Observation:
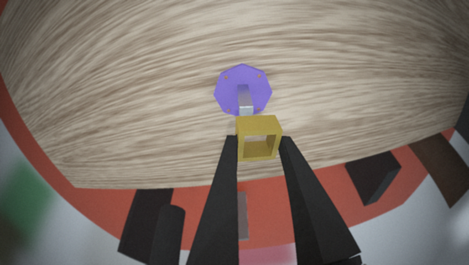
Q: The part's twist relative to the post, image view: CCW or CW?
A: CW
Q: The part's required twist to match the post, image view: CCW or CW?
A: CCW
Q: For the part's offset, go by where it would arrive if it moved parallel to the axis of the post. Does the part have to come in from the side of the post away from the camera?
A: No
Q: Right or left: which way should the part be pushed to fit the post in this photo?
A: It should be pushed to the left.
